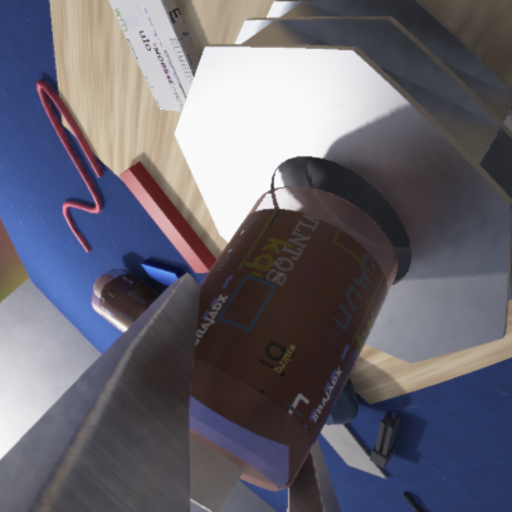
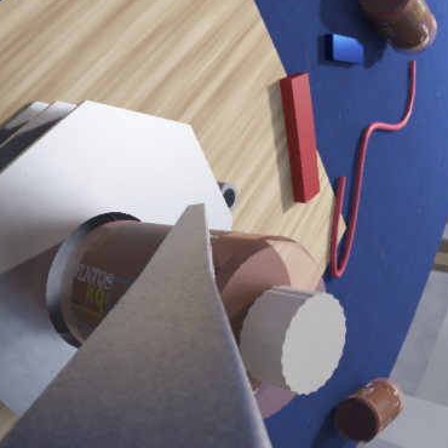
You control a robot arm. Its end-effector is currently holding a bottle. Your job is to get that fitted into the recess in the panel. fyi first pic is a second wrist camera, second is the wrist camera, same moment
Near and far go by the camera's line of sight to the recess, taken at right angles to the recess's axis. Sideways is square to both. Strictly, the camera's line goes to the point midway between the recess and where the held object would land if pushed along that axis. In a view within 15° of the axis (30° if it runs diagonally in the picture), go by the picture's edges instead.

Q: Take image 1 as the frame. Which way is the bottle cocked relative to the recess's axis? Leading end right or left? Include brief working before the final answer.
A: Leading end at (326, 238)
50 mm back along its center line: (239, 388)
If it were straight, that would be at (209, 367)
The difference has a component of 36.7 px right
At about 4.03 px/mm, that's 36.7 / 4.03 = 9.1 mm
Its rear end leans asin(9.1 / 50) = 10° that way, so its leading end points left
Answer: Left
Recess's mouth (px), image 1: (337, 226)
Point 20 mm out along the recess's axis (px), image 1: (296, 272)
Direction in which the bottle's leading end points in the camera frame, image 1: [0.52, -0.71, 0.47]
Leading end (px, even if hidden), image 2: (119, 287)
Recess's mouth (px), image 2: (108, 283)
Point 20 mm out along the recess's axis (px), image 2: (148, 300)
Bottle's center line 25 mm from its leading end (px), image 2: (164, 302)
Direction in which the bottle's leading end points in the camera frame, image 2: [-0.60, 0.04, 0.80]
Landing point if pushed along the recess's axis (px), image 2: (108, 283)
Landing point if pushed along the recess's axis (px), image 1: (336, 226)
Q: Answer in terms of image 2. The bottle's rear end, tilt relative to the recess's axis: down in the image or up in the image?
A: Up
